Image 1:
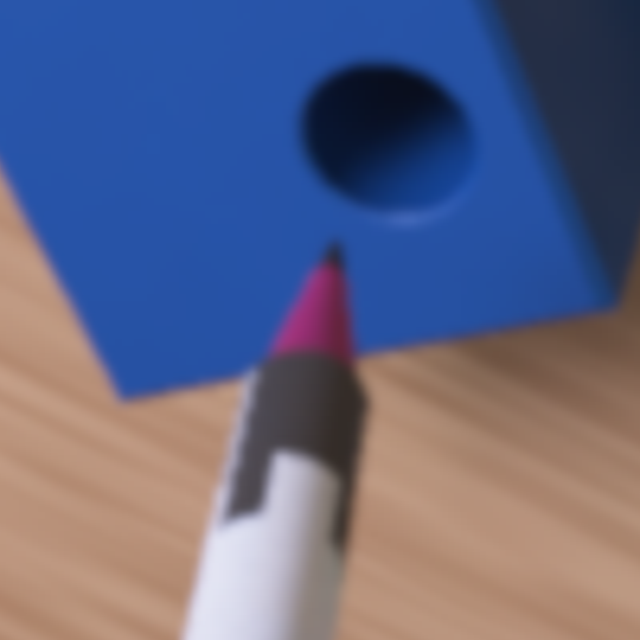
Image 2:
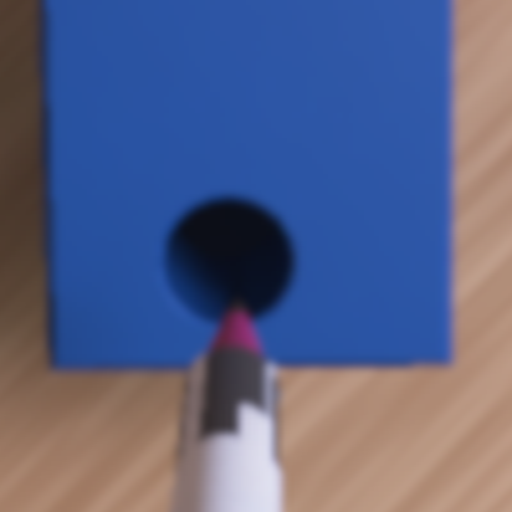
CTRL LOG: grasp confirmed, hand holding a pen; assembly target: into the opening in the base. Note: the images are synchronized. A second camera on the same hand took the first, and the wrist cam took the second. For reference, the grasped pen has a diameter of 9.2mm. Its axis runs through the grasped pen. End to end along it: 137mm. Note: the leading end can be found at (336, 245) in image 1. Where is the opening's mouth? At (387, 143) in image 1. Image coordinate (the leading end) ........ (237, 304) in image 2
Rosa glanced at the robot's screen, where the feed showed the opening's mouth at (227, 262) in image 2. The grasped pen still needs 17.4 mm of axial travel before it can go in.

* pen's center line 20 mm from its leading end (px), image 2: (232, 386)
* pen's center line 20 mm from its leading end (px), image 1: (307, 395)
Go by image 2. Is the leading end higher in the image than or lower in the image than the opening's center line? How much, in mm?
1 mm lower
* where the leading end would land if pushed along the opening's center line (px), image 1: (389, 132)
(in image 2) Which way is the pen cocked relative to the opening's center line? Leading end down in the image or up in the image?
up
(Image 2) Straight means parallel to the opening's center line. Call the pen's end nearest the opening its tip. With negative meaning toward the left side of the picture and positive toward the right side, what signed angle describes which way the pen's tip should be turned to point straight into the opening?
-2.3°
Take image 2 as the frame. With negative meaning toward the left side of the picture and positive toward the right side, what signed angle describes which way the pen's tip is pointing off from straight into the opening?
+2.3°
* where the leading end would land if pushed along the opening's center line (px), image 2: (235, 267)
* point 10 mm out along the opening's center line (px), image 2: (228, 283)
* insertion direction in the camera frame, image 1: [0.33, -0.57, 0.76]
